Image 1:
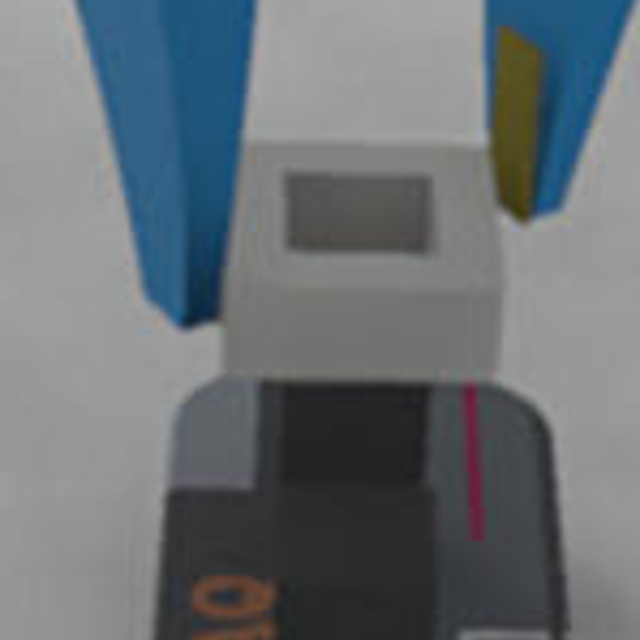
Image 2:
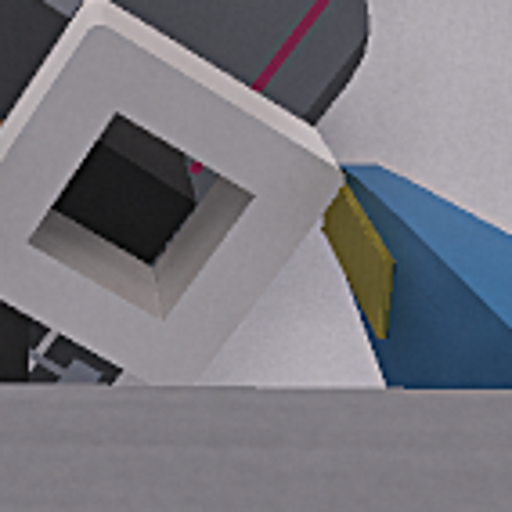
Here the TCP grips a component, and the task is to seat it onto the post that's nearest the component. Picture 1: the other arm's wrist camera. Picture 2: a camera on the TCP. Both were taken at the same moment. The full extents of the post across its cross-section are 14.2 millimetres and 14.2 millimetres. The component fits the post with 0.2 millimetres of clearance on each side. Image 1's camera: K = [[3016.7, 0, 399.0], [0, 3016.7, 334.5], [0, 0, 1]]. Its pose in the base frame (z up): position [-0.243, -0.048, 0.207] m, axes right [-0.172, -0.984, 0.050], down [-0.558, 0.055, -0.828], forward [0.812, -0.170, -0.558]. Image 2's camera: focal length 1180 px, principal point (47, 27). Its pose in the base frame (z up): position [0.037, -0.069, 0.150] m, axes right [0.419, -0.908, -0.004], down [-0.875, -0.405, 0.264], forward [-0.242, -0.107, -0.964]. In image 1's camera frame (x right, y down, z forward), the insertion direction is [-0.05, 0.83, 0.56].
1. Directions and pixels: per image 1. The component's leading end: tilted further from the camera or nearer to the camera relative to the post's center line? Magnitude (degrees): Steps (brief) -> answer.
If it were straight, the component would be seen about 57° from end-on
It's seen about 57° from end-on
Its rear end leans 57 - 57 = 0°
Answer: 0°
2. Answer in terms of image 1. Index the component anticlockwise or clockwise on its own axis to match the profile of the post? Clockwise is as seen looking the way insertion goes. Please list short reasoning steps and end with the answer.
Across its leading end, its midline runs from (220, 302) to (490, 307)
Matched to the post, that would run from (220, 299) to (491, 309)
So it's rolled about 2° anticlockwise
Answer: Clockwise
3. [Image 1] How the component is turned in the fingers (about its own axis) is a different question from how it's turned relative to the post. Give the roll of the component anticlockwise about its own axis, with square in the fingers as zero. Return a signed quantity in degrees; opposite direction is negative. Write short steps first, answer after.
Across its leading end, its midline runs from (220, 302) to (490, 307)
Square in the fingers, that would run from (240, 342) to (466, 268)
So it's rolled about 32° clockwise
Answer: -32
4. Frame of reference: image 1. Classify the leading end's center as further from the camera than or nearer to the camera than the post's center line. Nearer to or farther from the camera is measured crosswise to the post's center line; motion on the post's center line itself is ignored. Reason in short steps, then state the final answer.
Image 1: leading end at (356, 304), post at (357, 341)
Image 2: leading end at (132, 173), post at (97, 221)
Let g be the gap along the axis, d the offset away from image 1's camera, and s the offset to the right in image 1
s ≈ -0.3 mm
In image 1 it looks 3.6 mm out along the axis: 0.83 g + 0.56 d = 3.6
In image 2 it looks -4.3 mm out along the axis: 0.42 g - 0.69 d + 0.59 s = -4.3
Solving: g = 0.2 mm, d = 6.1 mm
Answer: Further
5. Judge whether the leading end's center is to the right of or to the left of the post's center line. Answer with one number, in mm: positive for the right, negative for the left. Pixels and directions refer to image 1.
-0.3
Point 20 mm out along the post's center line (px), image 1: (366, 163)
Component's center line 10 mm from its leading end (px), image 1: (360, 218)
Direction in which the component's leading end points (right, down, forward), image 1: [-0.05, 0.83, 0.56]
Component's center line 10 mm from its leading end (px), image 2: (139, 216)
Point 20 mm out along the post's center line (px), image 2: (106, 324)
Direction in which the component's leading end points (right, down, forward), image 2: [0.00, -0.26, 0.96]
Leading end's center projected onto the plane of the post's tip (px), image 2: (132, 172)
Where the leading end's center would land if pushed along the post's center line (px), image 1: (356, 306)
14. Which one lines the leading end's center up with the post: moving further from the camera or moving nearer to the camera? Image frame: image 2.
Further
